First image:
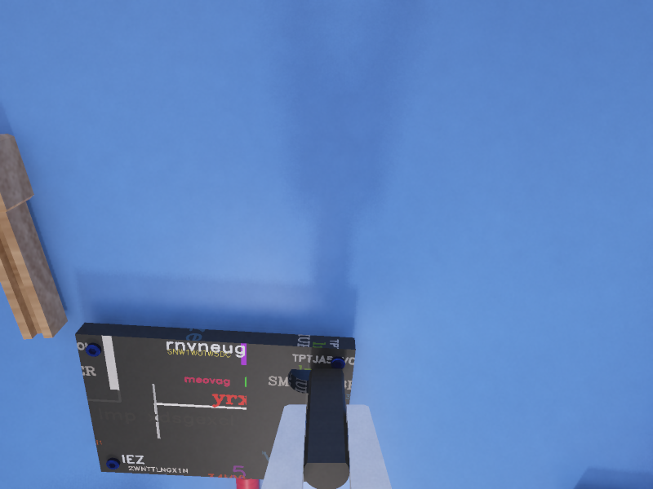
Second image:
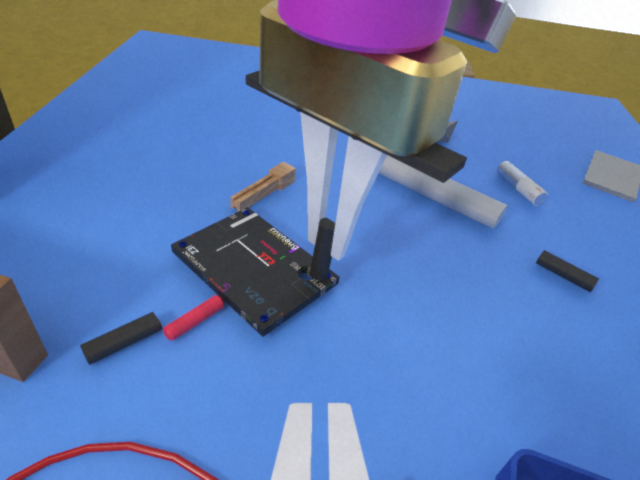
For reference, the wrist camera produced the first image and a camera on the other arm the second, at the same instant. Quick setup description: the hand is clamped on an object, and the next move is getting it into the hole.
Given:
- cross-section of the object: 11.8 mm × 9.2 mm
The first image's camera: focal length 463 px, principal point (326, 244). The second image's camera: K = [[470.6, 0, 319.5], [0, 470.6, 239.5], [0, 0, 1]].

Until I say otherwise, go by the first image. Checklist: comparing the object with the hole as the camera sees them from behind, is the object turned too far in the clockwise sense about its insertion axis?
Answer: No
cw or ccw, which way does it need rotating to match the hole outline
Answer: cw
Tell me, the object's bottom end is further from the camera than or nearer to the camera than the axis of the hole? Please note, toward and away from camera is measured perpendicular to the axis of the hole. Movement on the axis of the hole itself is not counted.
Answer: nearer
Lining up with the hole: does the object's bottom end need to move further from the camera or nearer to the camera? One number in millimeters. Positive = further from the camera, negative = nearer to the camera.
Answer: 3
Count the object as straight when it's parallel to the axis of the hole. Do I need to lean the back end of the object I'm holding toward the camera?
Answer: No.
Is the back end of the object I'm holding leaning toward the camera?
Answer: Yes.
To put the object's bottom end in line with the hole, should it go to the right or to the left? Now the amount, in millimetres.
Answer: 7 mm left
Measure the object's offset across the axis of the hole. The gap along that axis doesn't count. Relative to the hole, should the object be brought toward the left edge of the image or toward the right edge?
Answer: It should be brought toward the left edge.
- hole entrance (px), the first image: (306, 378)
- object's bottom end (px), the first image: (326, 377)
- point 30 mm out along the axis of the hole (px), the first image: (302, 450)
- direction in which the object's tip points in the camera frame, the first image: [0.00, -0.34, 0.94]
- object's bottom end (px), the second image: (318, 274)
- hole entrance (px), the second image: (307, 272)
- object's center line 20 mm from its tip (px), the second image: (323, 249)
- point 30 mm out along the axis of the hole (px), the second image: (311, 237)
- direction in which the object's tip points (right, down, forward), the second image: [-0.15, 0.78, 0.61]
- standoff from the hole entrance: 2 mm
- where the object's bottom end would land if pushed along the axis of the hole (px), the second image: (318, 276)
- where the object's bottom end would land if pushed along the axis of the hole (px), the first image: (326, 373)
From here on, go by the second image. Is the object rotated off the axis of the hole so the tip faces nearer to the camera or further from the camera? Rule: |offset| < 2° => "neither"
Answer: nearer
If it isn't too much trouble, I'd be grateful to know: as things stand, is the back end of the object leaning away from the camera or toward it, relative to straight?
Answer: Away
